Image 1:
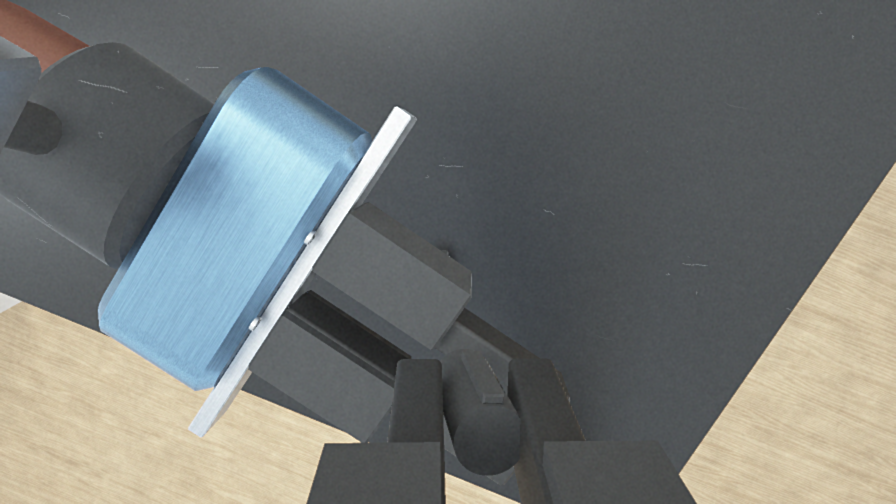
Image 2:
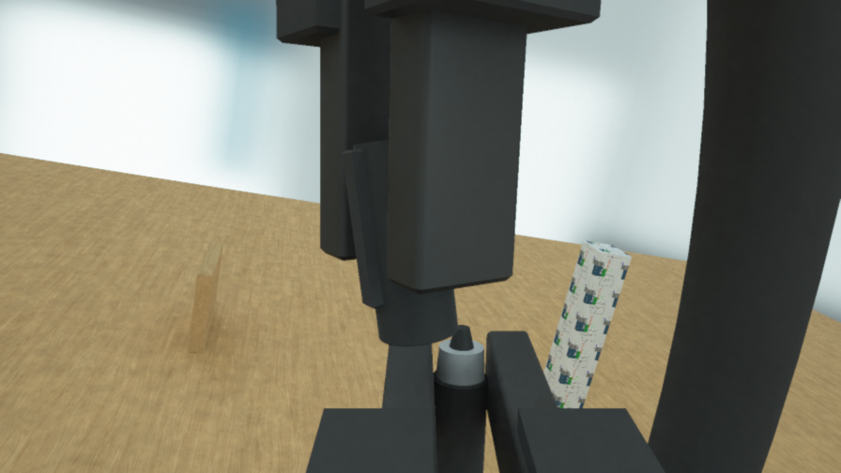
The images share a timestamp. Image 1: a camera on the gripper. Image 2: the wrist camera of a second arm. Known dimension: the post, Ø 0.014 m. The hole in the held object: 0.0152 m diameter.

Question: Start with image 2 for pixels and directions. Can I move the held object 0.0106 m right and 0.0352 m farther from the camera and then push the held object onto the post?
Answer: No. Tilt the held object's tail end 9° right, pivoting on its leading end. Then make that move, and push it straight on.
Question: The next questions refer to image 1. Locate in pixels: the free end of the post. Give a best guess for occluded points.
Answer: (526, 443)
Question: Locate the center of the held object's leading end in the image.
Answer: (462, 376)
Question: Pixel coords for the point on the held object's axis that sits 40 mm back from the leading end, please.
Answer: (489, 437)
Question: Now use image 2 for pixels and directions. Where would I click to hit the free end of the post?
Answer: (462, 327)
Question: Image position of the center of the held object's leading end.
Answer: (418, 333)
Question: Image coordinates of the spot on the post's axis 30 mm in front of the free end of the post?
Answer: (467, 221)
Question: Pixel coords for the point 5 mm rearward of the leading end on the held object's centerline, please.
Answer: (416, 310)
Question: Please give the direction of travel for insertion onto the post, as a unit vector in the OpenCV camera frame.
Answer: [-0.03, 0.98, 0.17]
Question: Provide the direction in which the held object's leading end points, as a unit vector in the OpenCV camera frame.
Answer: [0.12, 0.98, 0.14]
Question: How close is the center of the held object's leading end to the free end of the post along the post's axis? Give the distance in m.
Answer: 0.0103 m
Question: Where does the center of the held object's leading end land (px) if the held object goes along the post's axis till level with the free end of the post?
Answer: (417, 377)
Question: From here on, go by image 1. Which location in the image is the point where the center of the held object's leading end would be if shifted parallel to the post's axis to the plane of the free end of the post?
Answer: (461, 361)
